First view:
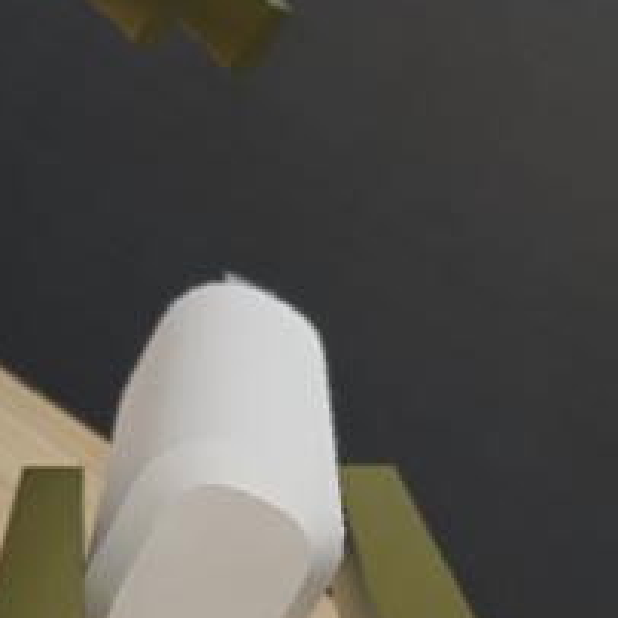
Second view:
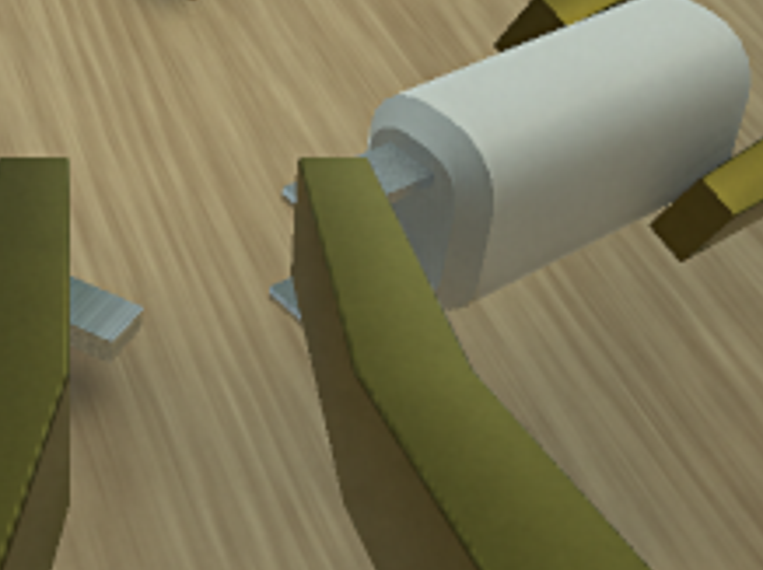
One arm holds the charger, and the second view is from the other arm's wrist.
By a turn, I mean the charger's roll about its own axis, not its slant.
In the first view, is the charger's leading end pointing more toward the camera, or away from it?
Away

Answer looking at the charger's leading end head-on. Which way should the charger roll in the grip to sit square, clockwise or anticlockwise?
Clockwise

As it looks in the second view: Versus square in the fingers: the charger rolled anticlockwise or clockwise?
Anticlockwise

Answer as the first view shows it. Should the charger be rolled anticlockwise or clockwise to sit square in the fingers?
Anticlockwise

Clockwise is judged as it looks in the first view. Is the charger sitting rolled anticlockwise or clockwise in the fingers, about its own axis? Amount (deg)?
25° clockwise
